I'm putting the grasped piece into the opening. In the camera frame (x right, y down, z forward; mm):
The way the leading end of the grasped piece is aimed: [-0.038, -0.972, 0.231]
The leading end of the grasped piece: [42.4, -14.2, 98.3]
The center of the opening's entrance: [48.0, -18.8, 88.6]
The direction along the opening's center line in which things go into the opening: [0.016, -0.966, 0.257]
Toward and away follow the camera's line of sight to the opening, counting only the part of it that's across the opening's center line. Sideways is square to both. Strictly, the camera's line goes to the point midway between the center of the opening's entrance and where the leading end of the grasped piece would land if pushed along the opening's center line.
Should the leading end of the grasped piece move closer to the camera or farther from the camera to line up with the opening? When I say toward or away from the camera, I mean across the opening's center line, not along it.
closer
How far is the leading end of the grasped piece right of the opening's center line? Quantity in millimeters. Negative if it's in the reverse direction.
-9.8
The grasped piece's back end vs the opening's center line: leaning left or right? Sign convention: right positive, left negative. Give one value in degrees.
2
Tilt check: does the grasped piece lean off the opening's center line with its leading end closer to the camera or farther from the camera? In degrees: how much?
closer, 3 degrees
